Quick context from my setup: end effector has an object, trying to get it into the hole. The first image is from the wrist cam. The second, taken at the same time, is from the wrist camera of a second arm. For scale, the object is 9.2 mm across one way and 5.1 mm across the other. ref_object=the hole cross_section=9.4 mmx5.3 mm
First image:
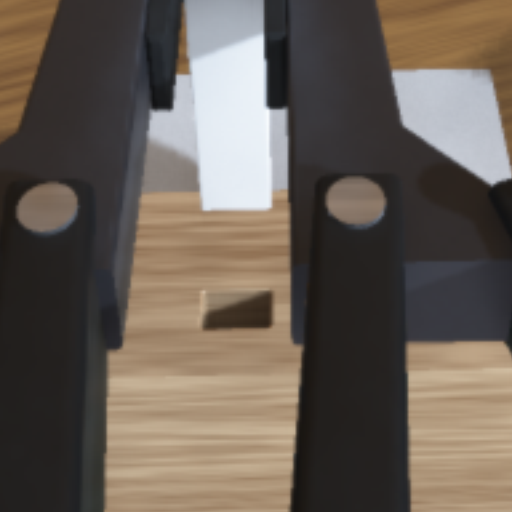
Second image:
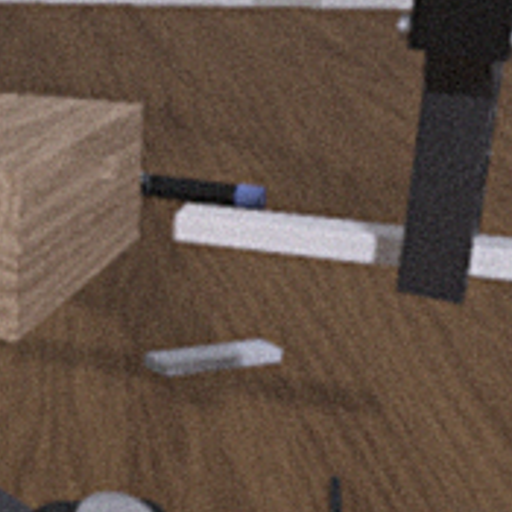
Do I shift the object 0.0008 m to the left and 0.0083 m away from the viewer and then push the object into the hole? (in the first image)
Not yet. That move goes the wrong way. Move the object 0.0008 m to the left and 0.0083 m toward the viewer. Then slide it straight in.
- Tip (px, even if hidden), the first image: (236, 195)
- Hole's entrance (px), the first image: (236, 308)
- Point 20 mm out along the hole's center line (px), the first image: (231, 222)
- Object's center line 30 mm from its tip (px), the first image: (228, 43)
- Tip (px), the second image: (179, 221)
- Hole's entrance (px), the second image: (108, 169)
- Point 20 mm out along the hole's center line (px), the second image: (216, 180)
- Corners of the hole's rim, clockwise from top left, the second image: (101, 160), (115, 151), (114, 178), (101, 188)
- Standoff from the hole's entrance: 0.0137 m
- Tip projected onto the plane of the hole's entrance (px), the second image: (107, 213)
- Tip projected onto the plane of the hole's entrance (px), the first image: (239, 253)
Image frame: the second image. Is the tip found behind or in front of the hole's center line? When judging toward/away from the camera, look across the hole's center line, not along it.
Behind
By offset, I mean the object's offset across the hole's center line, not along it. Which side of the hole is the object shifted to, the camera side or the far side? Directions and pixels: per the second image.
The far side, 1.6 mm.
